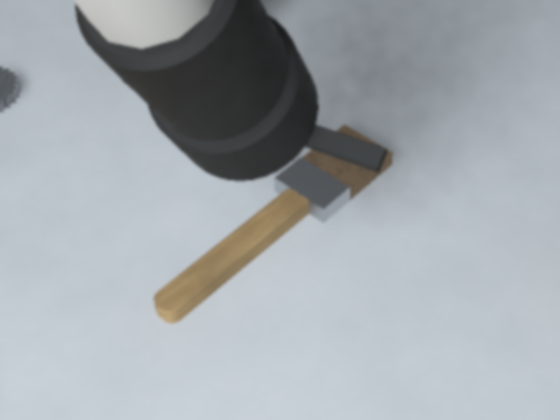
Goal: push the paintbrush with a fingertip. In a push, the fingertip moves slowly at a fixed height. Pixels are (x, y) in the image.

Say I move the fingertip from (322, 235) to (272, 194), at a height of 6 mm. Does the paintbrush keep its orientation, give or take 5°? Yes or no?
No
